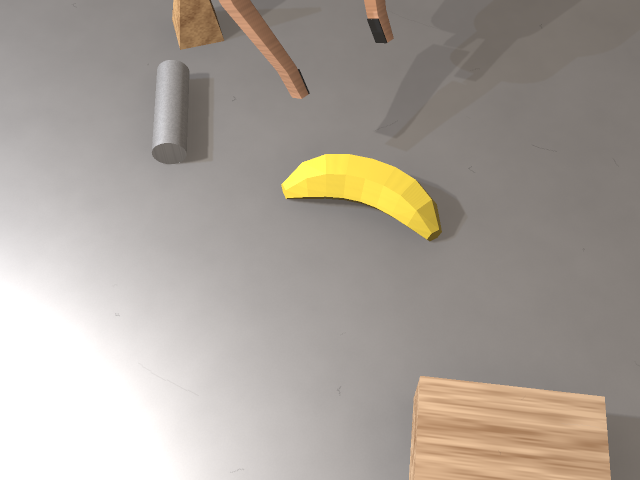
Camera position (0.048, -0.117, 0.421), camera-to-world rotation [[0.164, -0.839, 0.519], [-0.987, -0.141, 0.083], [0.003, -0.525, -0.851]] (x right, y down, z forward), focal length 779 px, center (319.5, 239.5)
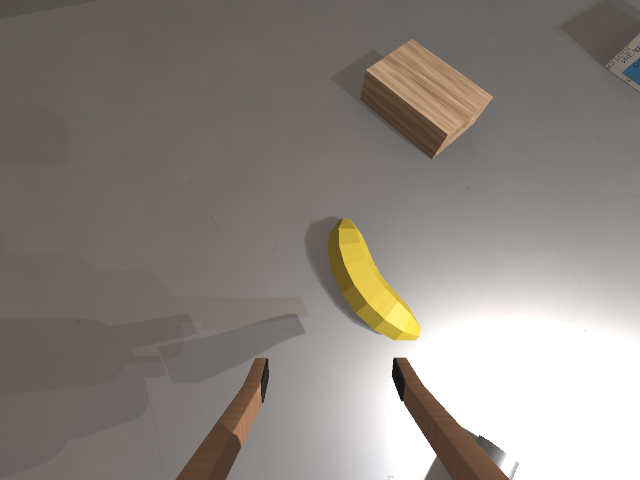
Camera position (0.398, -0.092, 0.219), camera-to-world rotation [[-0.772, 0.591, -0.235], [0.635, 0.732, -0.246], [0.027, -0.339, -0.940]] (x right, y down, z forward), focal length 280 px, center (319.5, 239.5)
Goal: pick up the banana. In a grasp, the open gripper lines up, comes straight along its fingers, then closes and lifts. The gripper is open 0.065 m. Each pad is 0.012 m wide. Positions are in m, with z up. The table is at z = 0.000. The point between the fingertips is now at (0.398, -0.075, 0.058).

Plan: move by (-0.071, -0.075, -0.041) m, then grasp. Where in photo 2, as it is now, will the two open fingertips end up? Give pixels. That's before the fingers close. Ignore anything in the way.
(293, 219) and (375, 220)

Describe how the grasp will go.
A finger catches its edge, and pushes it aside.

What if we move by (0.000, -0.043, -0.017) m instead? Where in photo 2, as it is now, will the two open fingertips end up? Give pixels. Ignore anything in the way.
(231, 305) and (336, 305)
